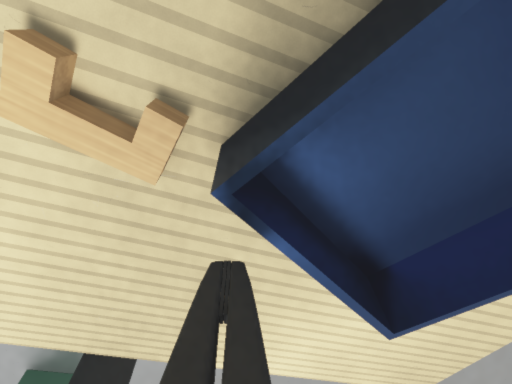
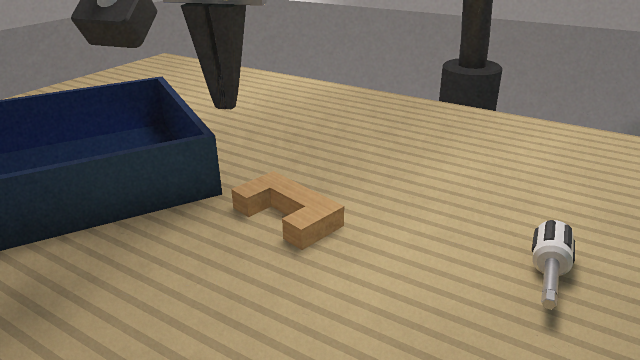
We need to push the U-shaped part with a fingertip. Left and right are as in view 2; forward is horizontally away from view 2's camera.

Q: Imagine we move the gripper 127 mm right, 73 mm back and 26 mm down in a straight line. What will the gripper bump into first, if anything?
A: Nothing
